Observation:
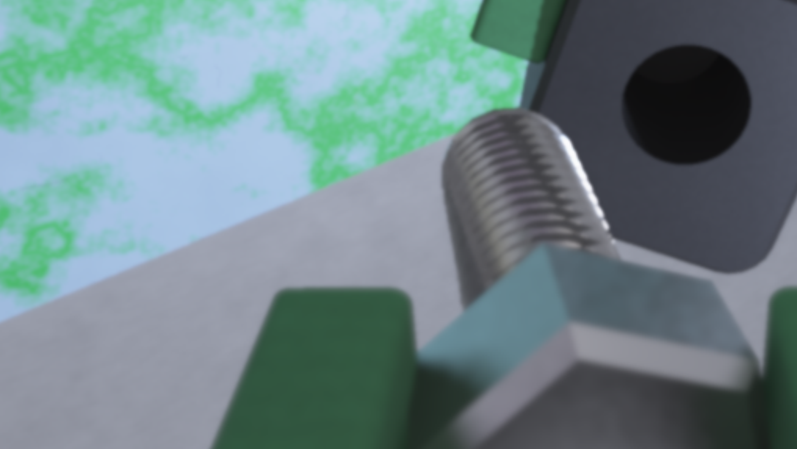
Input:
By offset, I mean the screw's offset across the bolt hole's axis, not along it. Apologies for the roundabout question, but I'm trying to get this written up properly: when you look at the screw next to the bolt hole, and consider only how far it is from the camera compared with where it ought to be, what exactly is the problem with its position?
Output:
It's too far from the camera
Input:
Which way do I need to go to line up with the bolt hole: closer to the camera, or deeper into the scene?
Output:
Closer to the camera.
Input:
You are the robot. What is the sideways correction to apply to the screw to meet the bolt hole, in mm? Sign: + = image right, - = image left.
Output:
+22 mm
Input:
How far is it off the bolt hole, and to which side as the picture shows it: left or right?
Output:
22 mm to the left
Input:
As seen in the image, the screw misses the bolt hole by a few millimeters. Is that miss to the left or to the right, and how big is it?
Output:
To the left, 22 mm
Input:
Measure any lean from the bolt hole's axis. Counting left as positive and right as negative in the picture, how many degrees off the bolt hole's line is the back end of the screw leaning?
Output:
-11.8°
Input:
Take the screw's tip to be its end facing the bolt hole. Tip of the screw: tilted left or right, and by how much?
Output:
Left by 11.8°
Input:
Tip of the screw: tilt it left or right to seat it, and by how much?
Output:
Right by 11.8°
